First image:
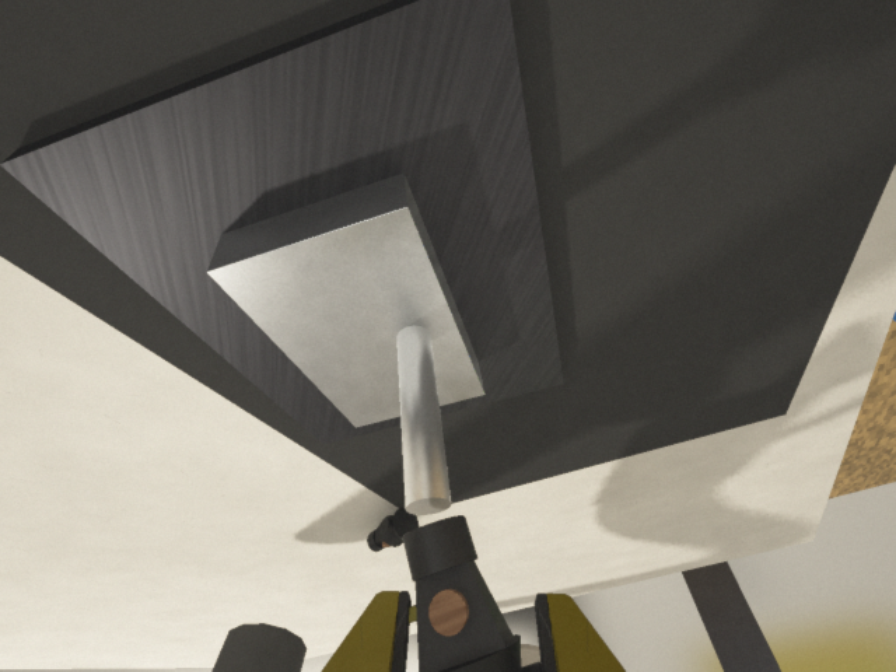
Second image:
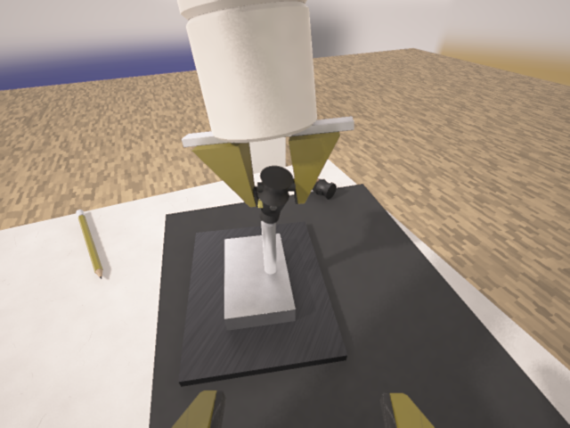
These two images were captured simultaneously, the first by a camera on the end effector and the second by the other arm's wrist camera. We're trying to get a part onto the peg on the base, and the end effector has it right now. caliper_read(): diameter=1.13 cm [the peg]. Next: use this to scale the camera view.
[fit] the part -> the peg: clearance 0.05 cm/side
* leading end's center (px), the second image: (269, 216)
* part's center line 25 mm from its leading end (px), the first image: (467, 650)
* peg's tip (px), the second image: (268, 222)
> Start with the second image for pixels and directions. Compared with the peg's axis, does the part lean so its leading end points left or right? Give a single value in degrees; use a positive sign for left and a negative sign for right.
8
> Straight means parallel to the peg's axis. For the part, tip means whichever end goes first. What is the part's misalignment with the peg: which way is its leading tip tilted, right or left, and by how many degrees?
Left, 8 degrees
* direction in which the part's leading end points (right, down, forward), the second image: [-0.16, 0.63, 0.76]
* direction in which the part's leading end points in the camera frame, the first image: [-0.30, -0.83, 0.48]
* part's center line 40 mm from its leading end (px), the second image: (276, 180)
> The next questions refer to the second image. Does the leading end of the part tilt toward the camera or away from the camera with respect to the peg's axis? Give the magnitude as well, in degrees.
away, 13°
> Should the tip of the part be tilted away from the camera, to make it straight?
No
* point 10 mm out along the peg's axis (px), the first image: (432, 550)
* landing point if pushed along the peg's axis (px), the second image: (269, 221)
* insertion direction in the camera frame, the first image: [-0.12, -0.75, 0.65]
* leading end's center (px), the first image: (433, 526)
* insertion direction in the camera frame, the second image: [0.00, 0.78, 0.62]
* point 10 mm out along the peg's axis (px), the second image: (267, 212)
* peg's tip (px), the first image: (428, 506)
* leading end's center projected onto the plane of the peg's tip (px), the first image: (431, 504)
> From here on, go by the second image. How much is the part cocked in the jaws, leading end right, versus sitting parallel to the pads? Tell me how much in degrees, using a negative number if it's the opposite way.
-18
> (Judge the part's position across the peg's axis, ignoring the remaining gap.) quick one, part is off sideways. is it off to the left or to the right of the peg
to the right
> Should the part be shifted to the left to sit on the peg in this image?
Yes
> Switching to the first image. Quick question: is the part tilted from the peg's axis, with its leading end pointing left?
yes
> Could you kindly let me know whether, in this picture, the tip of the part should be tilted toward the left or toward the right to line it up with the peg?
The tip should be tilted toward the right.
